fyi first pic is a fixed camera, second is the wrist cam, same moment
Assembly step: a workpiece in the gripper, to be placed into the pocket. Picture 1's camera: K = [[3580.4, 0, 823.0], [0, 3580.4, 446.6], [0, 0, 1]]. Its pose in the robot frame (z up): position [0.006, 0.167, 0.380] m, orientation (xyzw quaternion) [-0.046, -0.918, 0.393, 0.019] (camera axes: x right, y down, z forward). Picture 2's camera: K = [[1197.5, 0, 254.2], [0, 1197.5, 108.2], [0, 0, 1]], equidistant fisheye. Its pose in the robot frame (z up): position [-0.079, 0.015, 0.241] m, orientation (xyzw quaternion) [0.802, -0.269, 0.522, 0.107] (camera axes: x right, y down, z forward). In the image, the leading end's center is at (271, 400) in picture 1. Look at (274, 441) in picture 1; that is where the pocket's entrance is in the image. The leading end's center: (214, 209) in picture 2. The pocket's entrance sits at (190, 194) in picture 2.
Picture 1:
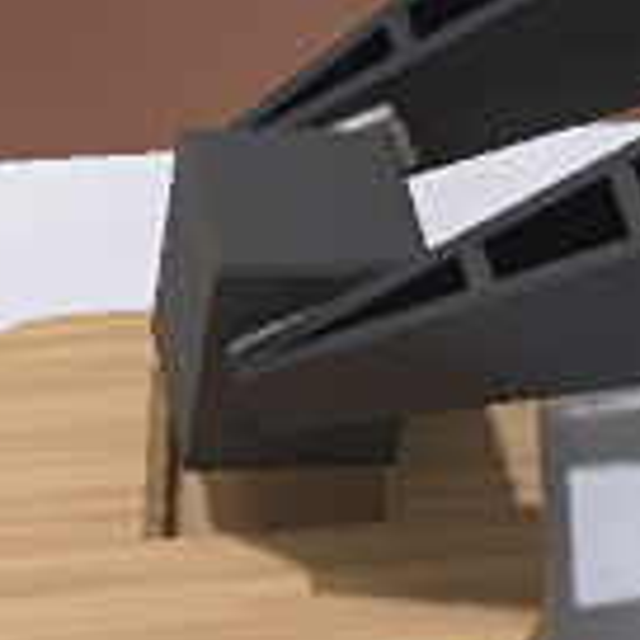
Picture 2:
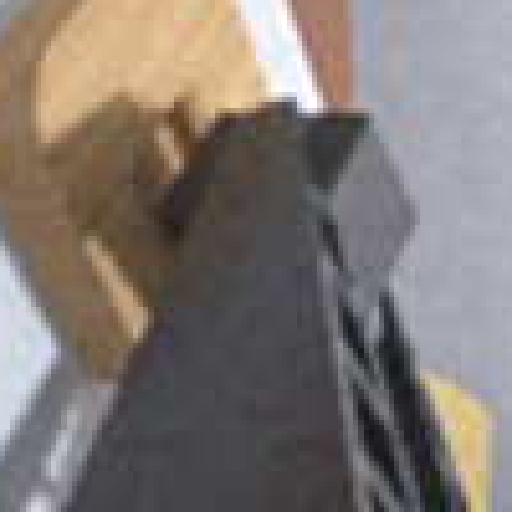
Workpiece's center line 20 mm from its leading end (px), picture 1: (301, 225)
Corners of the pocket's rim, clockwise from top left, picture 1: (167, 375), (382, 361), (384, 510), (160, 526)
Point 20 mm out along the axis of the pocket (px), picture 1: (247, 266)
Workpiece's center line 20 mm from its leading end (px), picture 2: (346, 220)
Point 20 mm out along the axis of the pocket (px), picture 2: (335, 182)
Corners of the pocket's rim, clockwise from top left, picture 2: (191, 93), (238, 208), (190, 299), (134, 178)
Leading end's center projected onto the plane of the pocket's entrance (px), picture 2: (197, 210)
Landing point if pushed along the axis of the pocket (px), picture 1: (274, 421)
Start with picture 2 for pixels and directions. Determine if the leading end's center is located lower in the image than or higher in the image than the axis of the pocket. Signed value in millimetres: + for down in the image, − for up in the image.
2.1
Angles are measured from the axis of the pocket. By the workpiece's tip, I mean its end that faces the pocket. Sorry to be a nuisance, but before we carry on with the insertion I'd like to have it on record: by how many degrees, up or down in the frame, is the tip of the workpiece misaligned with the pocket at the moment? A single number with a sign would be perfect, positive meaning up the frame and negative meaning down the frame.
+7.3°
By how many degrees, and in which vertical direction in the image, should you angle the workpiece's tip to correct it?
7.3° down
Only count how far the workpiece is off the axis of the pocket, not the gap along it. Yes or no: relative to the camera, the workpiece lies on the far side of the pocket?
Yes
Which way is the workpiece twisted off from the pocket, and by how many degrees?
Counterclockwise, 10.7°
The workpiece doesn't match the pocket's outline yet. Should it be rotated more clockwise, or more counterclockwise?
It should be rotated more clockwise.
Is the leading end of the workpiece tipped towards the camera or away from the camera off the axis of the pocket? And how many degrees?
Away, 11.1°
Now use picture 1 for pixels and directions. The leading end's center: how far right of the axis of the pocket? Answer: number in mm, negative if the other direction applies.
0.3
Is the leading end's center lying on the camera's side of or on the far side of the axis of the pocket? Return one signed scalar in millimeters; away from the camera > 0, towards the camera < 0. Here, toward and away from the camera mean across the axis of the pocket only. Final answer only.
2.6
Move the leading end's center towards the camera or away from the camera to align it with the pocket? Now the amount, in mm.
Towards, 2.6 mm
